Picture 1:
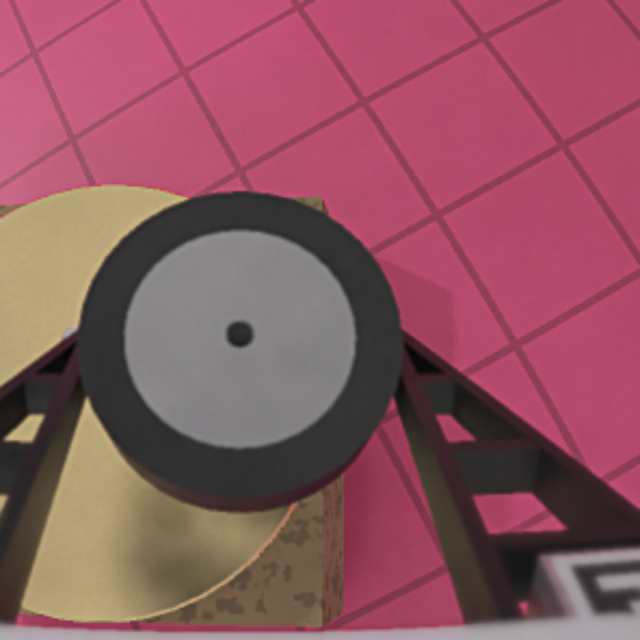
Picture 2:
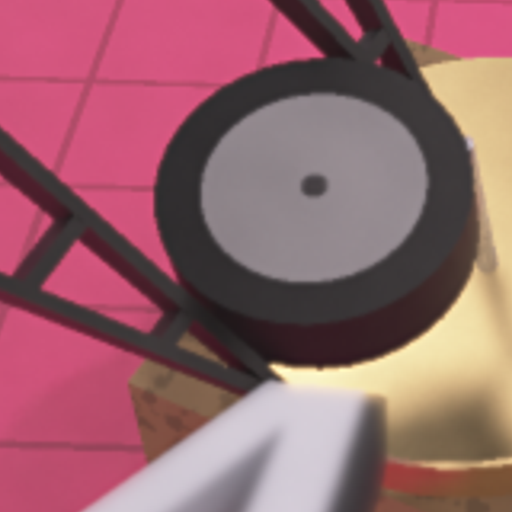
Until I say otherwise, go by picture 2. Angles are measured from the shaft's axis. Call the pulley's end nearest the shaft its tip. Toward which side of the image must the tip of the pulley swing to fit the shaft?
Right
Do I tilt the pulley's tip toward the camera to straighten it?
Yes.
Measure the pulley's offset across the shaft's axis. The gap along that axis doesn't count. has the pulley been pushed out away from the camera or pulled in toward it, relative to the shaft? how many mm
pulled in toward the camera, 16.9 mm
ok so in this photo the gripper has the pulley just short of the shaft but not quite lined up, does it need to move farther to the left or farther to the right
farther to the right
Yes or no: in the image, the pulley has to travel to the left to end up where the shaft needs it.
No
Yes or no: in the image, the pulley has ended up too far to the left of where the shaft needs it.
Yes
